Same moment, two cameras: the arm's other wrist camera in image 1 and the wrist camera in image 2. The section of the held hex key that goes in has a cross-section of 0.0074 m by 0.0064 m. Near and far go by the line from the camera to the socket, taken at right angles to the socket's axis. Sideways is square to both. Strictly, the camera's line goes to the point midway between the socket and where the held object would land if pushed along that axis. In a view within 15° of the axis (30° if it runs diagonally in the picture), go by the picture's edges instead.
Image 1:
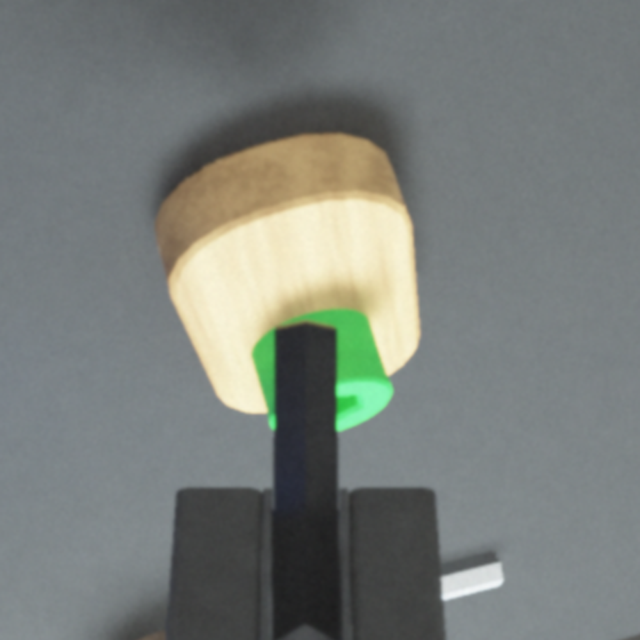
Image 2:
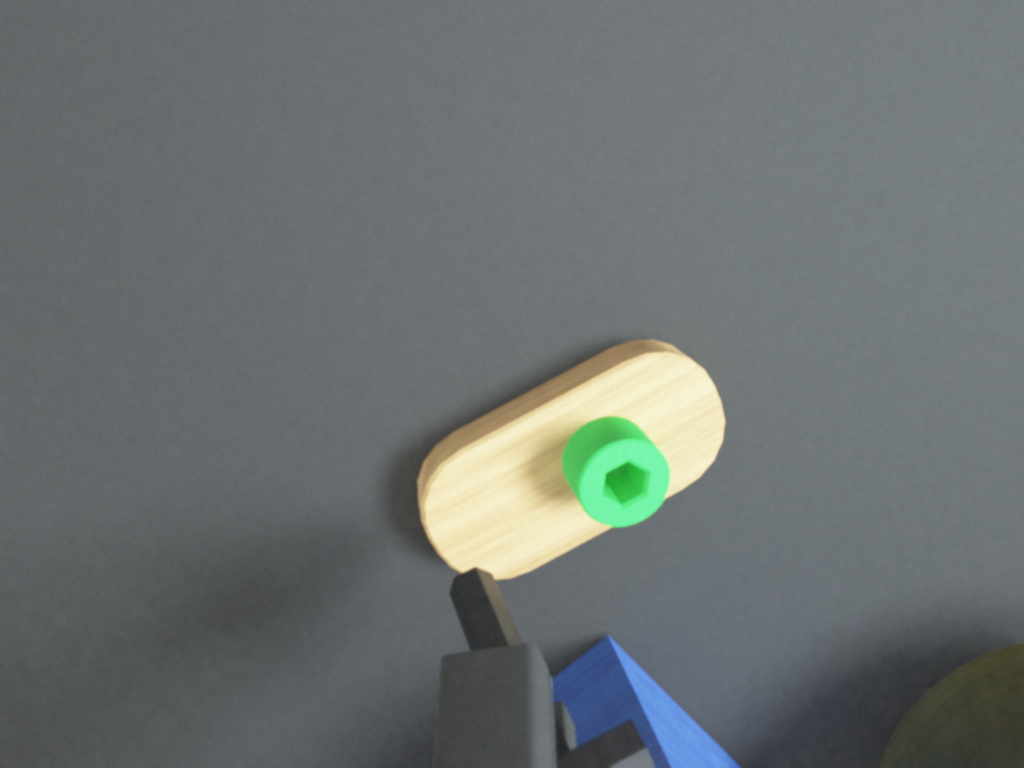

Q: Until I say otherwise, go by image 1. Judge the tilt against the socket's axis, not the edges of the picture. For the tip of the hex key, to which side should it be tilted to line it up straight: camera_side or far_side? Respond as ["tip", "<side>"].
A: ["tip", "far_side"]
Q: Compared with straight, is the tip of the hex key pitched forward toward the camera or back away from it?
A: The tip is pitched forward toward the camera.
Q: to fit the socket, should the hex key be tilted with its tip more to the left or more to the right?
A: left
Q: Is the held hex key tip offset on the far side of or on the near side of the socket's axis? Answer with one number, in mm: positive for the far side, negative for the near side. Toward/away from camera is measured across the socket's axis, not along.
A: -28.8
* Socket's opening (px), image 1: [332, 410]
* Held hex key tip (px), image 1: [305, 331]
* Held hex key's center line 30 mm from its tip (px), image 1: [305, 621]
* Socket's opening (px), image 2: [625, 485]
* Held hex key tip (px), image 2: [469, 581]
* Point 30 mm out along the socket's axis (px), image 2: [707, 600]
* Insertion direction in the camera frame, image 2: [-0.20, -0.35, 0.91]
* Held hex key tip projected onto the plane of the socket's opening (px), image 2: [468, 573]
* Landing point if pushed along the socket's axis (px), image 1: [300, 314]
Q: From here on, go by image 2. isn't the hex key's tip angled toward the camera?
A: yes
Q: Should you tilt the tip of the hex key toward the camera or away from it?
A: away
